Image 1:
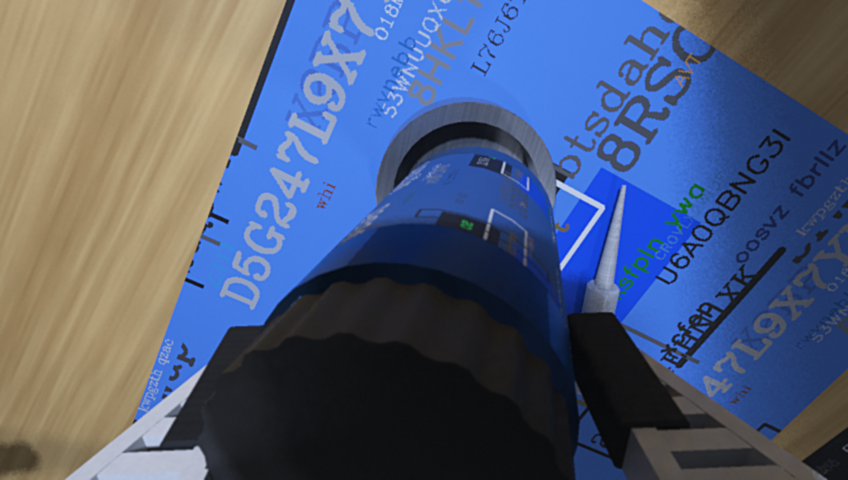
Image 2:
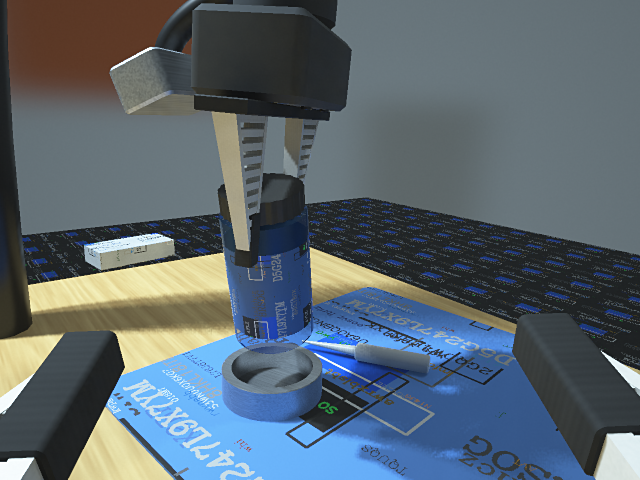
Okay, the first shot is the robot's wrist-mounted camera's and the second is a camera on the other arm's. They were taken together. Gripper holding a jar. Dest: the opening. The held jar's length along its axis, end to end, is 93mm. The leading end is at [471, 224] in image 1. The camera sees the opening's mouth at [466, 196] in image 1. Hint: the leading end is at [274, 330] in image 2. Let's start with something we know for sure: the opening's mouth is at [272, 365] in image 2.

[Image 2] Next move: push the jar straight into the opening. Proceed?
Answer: Not yet. Swing the jar's tail end 5 degrees to the right and 12 degrees away from the viewer, pivoting on its leading end. Shift the jar 1.4 mm to the left. Then slide it straight in.
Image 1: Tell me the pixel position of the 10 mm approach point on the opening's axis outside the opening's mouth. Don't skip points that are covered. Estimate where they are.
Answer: [468, 204]
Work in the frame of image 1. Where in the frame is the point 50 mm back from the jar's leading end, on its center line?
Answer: [441, 309]
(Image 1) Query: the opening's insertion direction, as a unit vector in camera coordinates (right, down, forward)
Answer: [-0.01, -0.38, 0.92]
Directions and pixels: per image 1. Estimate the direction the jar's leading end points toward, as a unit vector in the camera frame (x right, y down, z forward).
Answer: [0.22, -0.37, 0.90]
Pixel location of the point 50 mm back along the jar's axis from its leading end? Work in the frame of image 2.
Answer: [268, 259]
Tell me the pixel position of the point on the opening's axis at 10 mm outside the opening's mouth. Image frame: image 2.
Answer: [272, 350]
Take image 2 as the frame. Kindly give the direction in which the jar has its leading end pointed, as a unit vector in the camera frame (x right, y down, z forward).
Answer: [0.03, 0.89, 0.45]
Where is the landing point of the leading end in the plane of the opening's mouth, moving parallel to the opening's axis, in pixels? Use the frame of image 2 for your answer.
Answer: [274, 365]
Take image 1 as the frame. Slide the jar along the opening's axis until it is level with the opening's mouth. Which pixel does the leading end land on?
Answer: [464, 200]
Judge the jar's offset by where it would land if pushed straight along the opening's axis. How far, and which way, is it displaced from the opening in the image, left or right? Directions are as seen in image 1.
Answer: 0.9 mm left
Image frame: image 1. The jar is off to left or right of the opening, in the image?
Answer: Left
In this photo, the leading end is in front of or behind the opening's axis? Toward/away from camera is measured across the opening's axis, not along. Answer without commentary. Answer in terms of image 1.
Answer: Behind
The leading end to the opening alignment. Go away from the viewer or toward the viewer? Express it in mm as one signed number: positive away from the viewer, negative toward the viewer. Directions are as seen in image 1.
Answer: -1.4
